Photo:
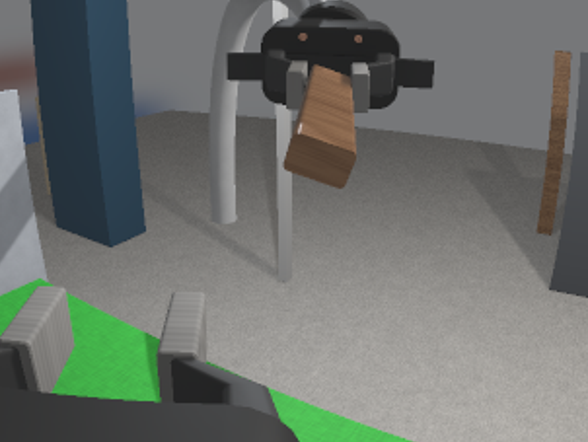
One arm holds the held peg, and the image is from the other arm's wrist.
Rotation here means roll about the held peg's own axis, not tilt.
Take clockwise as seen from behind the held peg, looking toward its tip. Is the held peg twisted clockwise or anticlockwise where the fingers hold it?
Anticlockwise
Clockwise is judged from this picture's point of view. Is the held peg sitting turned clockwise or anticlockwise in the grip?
Clockwise
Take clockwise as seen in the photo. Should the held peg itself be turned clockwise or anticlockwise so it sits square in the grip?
Anticlockwise
